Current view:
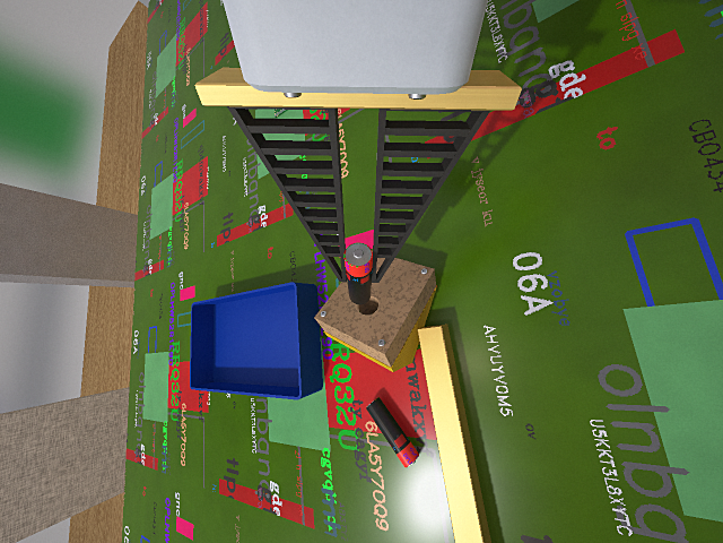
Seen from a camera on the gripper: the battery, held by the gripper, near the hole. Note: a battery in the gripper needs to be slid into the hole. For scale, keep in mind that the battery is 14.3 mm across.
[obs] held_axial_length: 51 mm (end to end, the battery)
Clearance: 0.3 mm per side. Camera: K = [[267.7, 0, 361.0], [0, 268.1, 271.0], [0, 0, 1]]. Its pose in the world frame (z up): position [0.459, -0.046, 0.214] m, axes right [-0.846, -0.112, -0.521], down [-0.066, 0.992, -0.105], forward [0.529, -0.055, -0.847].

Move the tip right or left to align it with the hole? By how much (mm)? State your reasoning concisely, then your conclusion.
Tip at (359, 294), hole at (368, 305)
Gap along the axis ≈ 20.3 mm
Pushed straight in, it lands at (367, 311)
Its miss has a component of 3.0 px left
Scale that way ≈ 1.4 px/mm
Offset = 3.0 / 1.4 = 2.1 mm
Final answer: 2.1 mm right

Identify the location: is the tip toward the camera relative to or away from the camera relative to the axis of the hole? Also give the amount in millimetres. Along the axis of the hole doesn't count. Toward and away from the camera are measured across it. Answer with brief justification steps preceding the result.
Tip at (359, 294), hole at (368, 305)
Gap along the axis ≈ 20.3 mm
Pushed straight in, it lands at (367, 311)
Its miss has a component of 4.7 px toward the camera
Scale that way ≈ 1.15 px/mm
Offset = 4.7 / 1.15 = 4.1 mm
Final answer: 4.1 mm toward

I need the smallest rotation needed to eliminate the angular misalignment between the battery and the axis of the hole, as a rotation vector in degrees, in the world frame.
[6, 15, 11]

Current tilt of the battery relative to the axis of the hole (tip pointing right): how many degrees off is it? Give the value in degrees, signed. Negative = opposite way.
-9

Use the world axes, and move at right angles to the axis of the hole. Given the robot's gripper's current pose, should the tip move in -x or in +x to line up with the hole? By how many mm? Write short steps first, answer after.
Move right ≈ 2.1 mm, along [-0.72, -0.52, -0.46]
Move away from the camera ≈ 4.1 mm, along [0.68, -0.65, -0.34]
x: 2.1 × -0.72 + 4.1 × 0.68 = 1.3 mm
Final answer: 1.3 mm +x

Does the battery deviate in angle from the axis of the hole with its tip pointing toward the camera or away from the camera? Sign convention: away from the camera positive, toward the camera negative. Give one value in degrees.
+17

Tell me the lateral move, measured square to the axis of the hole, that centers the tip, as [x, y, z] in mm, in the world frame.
[1.3, -3.8, -2.4]

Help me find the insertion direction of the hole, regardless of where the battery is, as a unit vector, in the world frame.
[0.12, 0.56, -0.82]
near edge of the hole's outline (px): (371, 313)
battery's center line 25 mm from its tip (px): (359, 277)
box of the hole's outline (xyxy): [358, 296, 378, 314]
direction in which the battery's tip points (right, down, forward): [0.01, 0.47, 0.88]
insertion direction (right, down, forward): [0.26, 0.63, 0.73]
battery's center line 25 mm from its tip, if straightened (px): (348, 270)
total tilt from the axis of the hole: 19°
